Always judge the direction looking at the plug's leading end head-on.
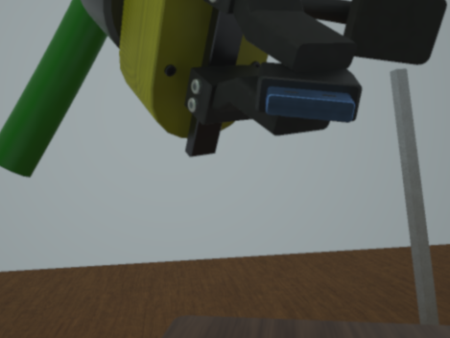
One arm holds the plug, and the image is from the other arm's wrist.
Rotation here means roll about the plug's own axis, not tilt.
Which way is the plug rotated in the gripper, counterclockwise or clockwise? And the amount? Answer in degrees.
Counterclockwise, 8°
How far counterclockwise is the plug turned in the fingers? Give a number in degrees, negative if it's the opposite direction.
8
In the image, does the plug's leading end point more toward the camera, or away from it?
Toward
